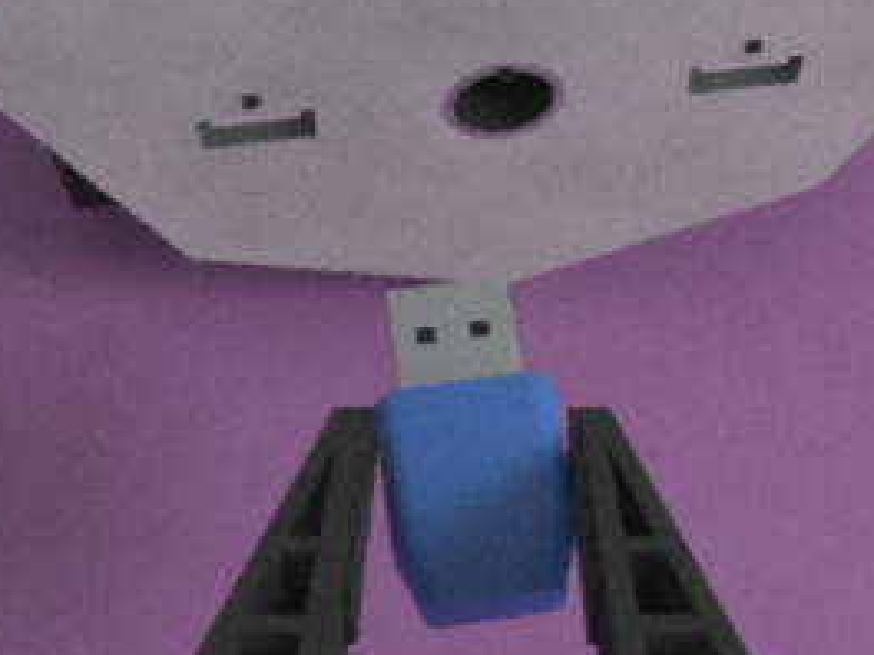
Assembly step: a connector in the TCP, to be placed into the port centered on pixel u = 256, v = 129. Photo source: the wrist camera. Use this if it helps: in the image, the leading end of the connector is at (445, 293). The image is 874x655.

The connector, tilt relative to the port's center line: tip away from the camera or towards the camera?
Away
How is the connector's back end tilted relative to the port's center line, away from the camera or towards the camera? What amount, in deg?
Towards, 2°
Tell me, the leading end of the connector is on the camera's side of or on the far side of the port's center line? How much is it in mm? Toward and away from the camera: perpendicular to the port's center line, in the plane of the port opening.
Camera's side, 2.4 mm
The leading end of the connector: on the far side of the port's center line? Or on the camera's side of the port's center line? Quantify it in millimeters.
Camera's side, 2.4 mm
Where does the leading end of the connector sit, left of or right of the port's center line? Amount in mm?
Right, 17.1 mm
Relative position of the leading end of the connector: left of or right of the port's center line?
Right
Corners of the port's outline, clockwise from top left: (194, 122), (313, 109), (317, 136), (201, 149)
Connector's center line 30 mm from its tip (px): (490, 576)
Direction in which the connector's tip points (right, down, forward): [-0.14, -0.88, 0.45]
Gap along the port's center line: 23.5 mm
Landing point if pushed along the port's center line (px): (415, 98)
